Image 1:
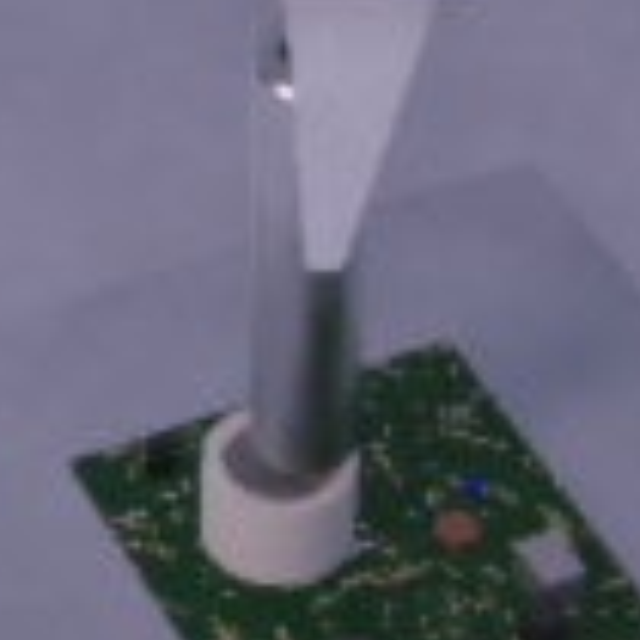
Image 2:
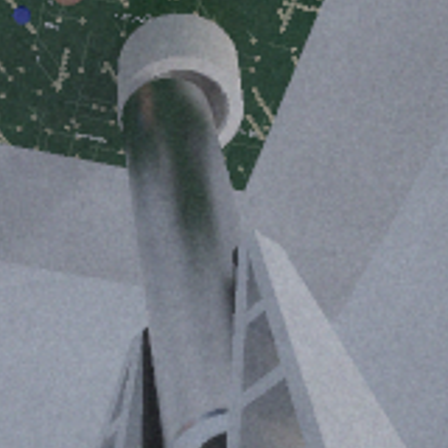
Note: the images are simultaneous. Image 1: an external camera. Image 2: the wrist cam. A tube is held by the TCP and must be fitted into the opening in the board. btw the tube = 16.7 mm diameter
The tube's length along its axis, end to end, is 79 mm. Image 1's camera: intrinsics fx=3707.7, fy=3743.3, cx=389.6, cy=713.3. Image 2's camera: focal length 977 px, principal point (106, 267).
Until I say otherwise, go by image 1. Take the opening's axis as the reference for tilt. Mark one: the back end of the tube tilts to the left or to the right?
left

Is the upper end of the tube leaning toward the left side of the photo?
Yes

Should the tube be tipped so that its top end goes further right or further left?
right

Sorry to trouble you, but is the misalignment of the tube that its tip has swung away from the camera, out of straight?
Yes

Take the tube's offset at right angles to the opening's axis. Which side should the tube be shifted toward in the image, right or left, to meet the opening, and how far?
Left, 3 mm

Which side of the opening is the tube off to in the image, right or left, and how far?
Right, 3 mm
